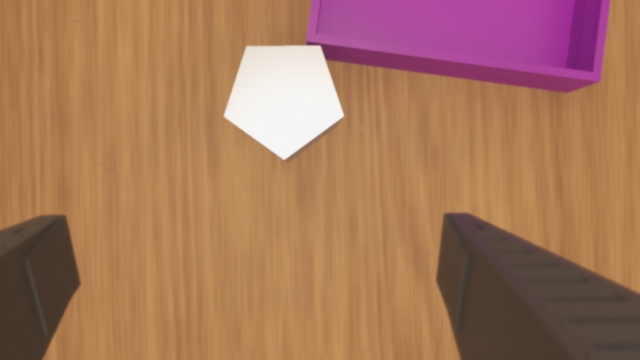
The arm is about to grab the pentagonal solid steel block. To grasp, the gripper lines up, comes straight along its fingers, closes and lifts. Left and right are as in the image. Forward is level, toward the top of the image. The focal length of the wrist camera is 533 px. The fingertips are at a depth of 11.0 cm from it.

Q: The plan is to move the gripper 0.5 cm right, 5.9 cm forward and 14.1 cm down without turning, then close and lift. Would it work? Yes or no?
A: Yes

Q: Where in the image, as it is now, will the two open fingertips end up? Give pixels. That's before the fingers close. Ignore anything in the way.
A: [216, 85] and [376, 86]
